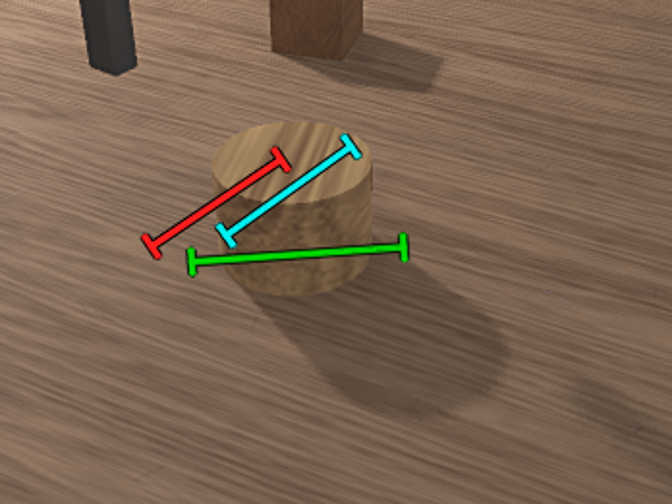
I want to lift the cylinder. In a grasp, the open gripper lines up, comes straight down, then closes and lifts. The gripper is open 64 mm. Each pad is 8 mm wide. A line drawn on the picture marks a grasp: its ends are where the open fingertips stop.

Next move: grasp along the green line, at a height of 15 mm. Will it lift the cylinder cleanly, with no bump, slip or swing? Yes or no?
No
